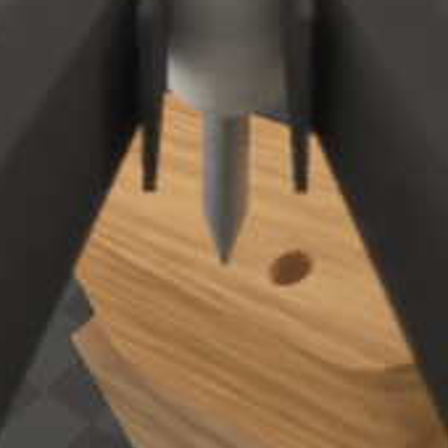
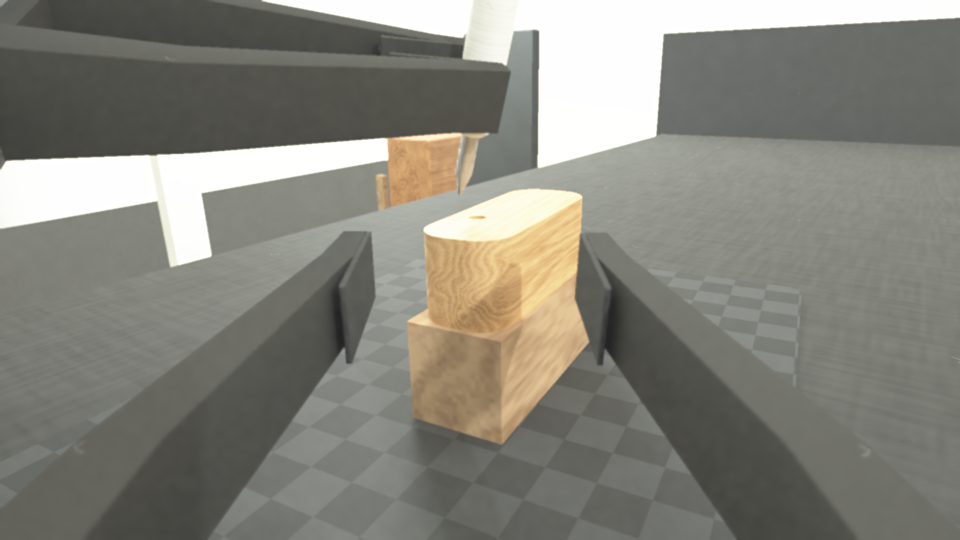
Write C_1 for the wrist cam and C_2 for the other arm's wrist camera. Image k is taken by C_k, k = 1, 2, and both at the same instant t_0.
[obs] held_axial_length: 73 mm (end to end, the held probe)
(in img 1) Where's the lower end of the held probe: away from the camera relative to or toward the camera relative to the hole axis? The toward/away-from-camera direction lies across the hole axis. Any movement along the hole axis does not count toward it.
toward
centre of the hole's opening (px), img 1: (290, 268)
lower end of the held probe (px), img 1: (224, 264)
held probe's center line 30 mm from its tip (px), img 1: (226, 51)
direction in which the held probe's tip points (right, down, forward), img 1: [-0.01, 0.92, 0.40]
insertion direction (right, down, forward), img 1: [0.34, 0.82, 0.46]
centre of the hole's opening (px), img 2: (477, 217)
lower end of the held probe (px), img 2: (459, 194)
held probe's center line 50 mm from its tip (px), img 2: (486, 52)
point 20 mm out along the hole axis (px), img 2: (475, 159)
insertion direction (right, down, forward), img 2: [0.02, 0.95, 0.32]
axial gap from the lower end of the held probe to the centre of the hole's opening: 7.2 mm
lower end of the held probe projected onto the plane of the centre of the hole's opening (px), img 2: (460, 214)
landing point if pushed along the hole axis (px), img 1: (244, 304)

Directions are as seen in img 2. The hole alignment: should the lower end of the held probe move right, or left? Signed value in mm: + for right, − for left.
+6.0

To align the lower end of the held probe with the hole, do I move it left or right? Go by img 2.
right
